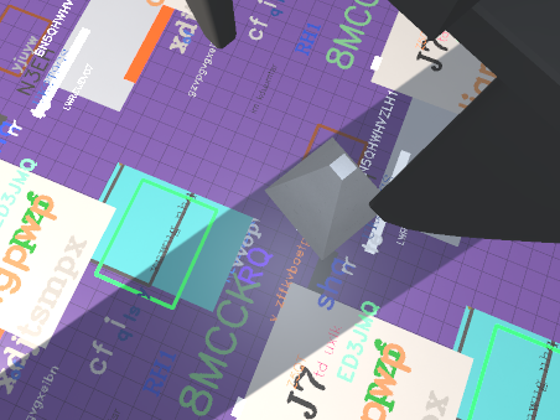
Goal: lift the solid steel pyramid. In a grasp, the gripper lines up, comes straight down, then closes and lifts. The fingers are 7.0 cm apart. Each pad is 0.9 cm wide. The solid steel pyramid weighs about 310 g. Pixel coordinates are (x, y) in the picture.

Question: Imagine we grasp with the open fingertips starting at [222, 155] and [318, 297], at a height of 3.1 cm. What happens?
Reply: The fingers miss it, and close on air.
